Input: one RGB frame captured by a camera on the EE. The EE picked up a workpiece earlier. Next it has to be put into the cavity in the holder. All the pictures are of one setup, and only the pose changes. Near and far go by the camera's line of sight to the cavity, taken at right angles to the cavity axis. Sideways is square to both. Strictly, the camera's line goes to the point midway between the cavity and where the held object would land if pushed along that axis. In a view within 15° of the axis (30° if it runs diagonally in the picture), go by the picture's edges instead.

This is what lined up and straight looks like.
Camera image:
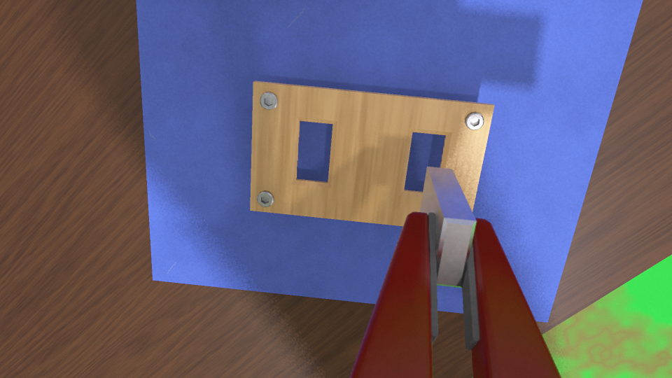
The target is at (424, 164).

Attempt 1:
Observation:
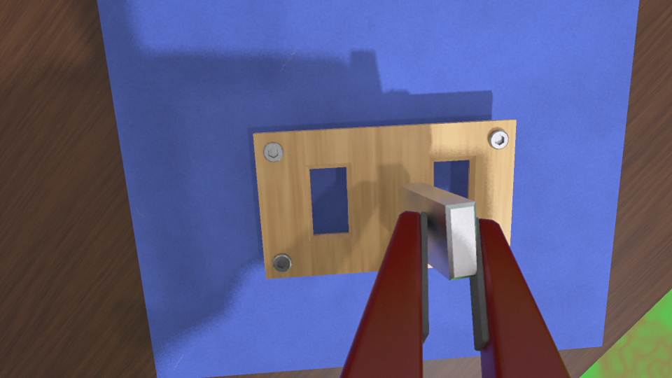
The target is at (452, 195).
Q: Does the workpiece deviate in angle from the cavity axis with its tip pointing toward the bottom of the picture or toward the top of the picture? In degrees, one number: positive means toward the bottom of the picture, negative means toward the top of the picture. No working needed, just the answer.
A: 7

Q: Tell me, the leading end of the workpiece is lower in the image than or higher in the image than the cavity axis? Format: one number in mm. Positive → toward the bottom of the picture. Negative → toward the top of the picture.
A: 2

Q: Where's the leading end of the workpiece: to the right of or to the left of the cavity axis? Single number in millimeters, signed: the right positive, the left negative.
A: -15

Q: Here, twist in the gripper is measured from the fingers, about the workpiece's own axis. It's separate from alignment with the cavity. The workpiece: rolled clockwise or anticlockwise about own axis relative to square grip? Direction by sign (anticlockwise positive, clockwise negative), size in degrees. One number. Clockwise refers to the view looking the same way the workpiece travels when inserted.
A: 11

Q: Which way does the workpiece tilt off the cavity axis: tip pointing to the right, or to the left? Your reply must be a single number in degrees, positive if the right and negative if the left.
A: -7

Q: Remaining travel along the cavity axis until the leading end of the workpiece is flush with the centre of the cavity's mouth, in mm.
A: 9 mm

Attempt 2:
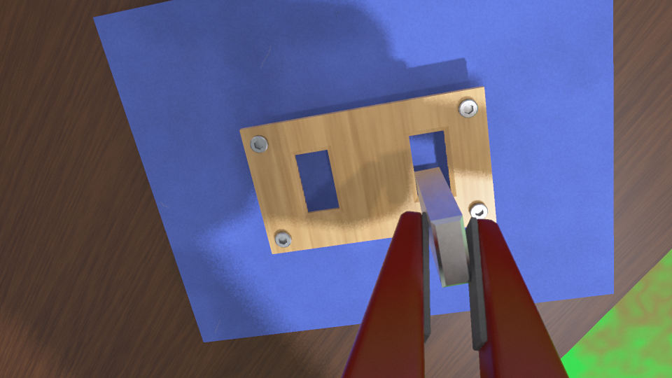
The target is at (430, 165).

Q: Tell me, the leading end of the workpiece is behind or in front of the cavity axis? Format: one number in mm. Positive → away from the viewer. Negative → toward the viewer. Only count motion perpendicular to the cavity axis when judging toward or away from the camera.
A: 2

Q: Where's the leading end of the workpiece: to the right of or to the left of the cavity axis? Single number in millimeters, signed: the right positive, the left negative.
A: -3

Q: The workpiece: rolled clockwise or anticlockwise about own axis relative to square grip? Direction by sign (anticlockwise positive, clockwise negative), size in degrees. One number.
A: 18

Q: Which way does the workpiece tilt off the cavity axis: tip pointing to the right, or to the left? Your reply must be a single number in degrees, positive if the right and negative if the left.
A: -2

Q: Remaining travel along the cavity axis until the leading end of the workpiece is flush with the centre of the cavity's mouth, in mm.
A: 20 mm

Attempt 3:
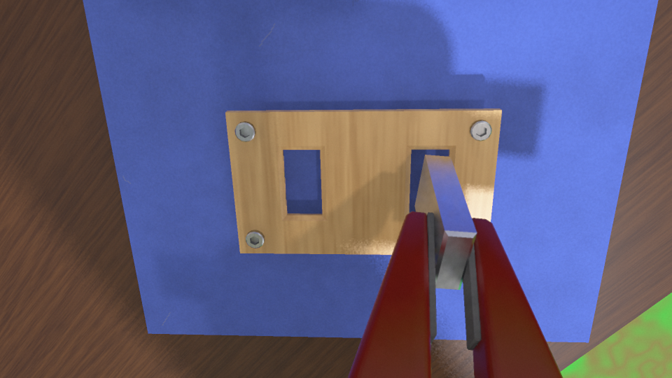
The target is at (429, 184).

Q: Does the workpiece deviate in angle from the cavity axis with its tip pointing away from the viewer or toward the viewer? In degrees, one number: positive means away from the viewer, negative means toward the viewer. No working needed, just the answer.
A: -11

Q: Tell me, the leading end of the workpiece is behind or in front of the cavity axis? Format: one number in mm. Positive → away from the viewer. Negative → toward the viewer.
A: -3

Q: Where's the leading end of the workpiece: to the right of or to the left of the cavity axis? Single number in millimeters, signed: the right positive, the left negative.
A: 1

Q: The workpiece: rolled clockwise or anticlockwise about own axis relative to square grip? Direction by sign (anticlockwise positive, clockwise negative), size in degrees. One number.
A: 0

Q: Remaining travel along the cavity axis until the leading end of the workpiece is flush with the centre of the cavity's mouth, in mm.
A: 4 mm

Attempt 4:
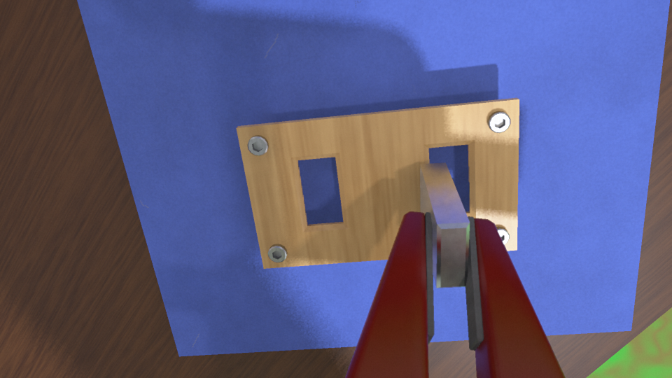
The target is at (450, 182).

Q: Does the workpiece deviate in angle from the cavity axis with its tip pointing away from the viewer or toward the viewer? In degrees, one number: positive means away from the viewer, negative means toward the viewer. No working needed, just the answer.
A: -4

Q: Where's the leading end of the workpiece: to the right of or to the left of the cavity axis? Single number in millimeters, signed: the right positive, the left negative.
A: -6

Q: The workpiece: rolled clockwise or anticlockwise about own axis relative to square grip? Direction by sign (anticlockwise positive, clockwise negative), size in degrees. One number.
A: 9

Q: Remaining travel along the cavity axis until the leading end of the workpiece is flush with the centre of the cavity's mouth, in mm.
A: 1 mm

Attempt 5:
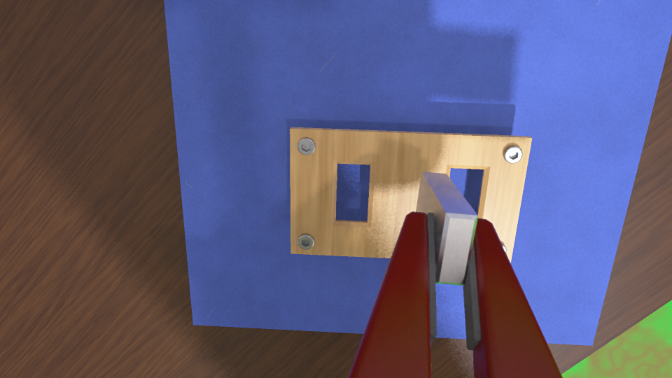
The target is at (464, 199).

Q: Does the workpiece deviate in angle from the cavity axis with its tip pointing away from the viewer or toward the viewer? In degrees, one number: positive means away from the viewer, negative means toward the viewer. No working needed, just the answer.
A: 2

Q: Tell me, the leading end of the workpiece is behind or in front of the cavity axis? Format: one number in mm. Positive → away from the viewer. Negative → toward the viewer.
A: -14

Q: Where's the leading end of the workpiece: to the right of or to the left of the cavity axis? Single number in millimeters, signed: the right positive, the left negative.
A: -10

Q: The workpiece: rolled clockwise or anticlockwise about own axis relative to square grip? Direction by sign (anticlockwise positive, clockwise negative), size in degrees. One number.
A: 0

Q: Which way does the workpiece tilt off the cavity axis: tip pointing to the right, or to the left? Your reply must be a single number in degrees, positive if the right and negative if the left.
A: -4

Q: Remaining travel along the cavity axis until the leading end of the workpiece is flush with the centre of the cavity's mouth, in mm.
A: 23 mm

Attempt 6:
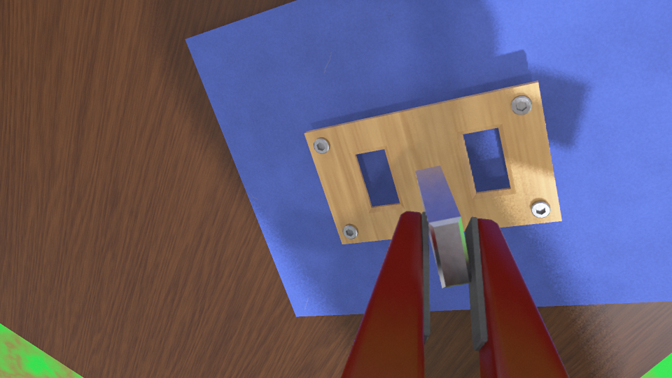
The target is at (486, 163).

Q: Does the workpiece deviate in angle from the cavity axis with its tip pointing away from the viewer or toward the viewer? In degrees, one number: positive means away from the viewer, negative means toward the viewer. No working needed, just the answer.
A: 7

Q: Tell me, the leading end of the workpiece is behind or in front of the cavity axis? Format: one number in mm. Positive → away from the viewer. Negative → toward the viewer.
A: 4

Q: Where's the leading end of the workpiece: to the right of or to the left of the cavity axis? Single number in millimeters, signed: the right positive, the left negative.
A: -13

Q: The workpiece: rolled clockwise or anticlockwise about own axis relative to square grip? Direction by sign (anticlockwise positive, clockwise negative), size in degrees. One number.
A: 19

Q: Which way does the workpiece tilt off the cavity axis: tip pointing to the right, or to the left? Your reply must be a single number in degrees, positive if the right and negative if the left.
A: -15

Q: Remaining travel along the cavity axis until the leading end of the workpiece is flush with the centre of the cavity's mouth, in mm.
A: 24 mm

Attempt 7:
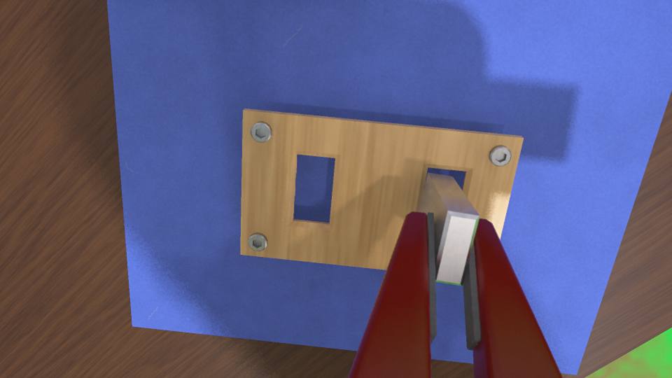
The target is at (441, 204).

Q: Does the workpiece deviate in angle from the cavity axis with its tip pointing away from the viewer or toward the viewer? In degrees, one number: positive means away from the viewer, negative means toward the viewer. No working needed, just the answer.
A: 5

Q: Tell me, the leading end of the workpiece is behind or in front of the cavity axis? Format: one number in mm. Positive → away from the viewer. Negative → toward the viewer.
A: -2

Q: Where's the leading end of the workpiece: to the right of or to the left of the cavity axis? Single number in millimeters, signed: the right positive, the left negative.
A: -2

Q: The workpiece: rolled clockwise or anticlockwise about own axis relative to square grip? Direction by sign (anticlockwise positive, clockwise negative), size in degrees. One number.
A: -3

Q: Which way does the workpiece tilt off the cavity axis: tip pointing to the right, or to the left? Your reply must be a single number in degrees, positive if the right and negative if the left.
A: -3

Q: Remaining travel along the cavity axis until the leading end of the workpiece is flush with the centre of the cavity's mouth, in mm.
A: 1 mm
